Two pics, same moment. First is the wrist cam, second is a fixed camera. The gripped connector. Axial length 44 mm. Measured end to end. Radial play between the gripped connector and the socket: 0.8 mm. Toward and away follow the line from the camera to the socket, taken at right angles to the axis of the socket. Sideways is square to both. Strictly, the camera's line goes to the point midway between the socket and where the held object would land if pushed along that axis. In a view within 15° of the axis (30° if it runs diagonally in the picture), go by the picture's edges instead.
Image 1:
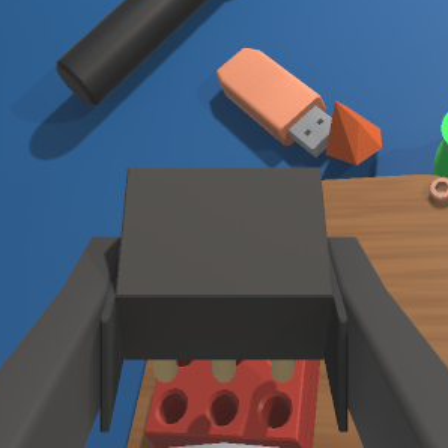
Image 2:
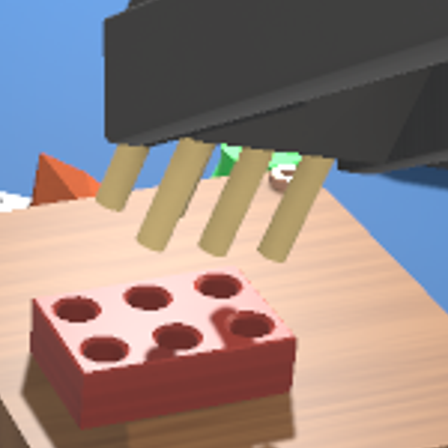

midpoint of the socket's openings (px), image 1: (226, 379)
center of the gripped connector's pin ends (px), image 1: (224, 340)
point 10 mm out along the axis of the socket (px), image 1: (210, 357)
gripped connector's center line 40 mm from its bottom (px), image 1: (224, 240)
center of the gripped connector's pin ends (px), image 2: (190, 229)
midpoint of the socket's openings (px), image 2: (162, 316)
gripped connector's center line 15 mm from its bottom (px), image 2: (230, 143)
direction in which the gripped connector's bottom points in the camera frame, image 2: [-0.31, 0.83, 0.47]
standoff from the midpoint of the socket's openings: 14.1 mm
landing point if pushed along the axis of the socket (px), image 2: (184, 307)
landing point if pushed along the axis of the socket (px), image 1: (246, 372)
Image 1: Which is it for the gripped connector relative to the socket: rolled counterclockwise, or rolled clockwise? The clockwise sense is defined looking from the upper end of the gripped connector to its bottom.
counterclockwise
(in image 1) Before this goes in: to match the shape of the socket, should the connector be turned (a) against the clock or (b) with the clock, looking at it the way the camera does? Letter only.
b
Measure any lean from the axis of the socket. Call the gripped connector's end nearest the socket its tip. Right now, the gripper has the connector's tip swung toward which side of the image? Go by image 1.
Left
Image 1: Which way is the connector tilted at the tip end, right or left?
Left
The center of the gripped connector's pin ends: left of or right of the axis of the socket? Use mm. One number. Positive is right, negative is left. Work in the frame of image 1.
4.1
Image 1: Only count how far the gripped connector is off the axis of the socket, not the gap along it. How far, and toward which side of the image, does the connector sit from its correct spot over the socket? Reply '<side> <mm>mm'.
right 4.1mm
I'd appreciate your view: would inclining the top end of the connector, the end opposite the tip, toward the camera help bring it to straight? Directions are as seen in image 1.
No
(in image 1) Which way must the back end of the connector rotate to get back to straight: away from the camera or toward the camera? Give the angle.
Away from the camera, 14.8°
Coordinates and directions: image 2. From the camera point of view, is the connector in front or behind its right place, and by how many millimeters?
Behind, 3.2 mm
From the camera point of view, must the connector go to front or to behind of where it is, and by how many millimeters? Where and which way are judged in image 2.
To front, 3.2 mm
